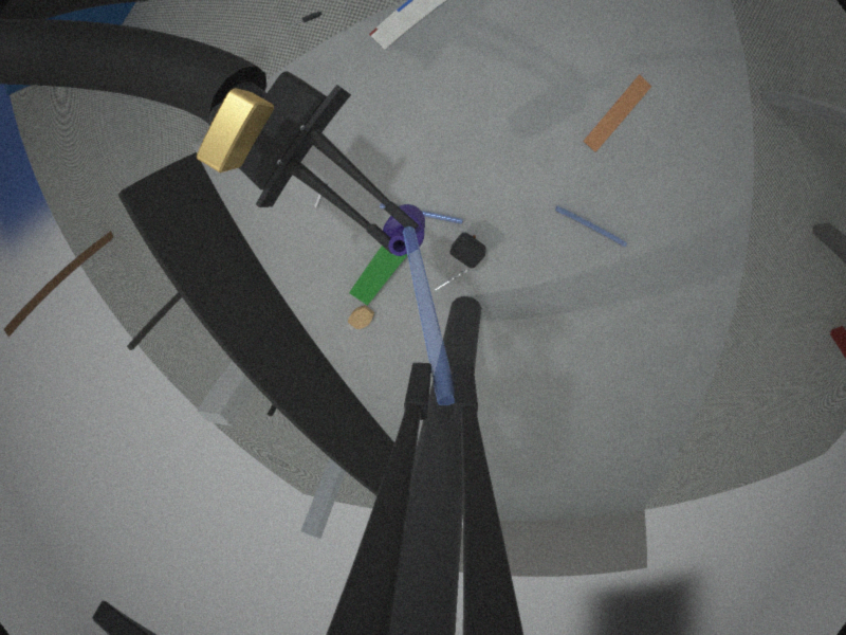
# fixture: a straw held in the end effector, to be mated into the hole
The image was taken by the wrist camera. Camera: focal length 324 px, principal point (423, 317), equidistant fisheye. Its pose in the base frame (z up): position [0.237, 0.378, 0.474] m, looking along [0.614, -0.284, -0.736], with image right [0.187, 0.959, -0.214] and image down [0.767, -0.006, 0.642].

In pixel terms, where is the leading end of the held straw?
(409, 231)
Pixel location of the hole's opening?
(399, 246)
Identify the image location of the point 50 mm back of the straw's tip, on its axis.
(420, 280)
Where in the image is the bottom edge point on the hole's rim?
(399, 252)
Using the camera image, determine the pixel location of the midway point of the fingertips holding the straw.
(442, 371)
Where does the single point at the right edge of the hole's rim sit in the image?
(405, 246)
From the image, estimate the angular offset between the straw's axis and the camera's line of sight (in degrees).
32°
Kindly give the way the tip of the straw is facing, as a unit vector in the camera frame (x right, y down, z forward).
[-0.15, -0.71, 0.68]
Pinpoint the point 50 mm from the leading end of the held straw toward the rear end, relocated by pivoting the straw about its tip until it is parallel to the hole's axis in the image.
(403, 253)
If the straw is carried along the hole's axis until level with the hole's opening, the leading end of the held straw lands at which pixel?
(409, 229)
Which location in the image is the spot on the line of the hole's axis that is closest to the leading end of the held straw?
(398, 248)
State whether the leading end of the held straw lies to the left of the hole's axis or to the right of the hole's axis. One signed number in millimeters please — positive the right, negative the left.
7.0
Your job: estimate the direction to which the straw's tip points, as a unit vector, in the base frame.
[-0.16, -0.33, -0.93]
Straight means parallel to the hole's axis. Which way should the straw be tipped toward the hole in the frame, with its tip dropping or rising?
dropping
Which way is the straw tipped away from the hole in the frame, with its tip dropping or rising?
rising
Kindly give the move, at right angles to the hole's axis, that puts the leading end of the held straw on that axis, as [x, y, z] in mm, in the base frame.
[9.4, -8.2, 3.9]
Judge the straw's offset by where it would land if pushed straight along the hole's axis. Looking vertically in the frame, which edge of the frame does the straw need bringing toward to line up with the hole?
The bottom edge
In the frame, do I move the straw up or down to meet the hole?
down
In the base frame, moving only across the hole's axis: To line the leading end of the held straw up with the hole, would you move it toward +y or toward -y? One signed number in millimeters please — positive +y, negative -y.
-8.2
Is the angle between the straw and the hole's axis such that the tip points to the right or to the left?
left
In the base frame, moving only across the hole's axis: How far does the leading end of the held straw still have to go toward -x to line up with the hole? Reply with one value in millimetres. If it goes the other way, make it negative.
-9.4
